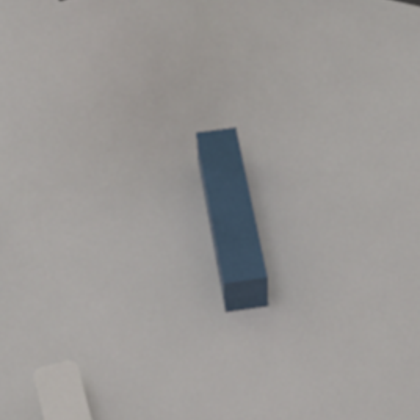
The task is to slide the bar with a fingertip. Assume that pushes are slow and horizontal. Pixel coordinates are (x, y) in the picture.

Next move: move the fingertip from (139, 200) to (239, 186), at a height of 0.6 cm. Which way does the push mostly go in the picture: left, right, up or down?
right

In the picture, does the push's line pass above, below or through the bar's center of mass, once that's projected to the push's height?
Above it

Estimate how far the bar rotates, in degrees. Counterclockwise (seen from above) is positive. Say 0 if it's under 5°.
-33
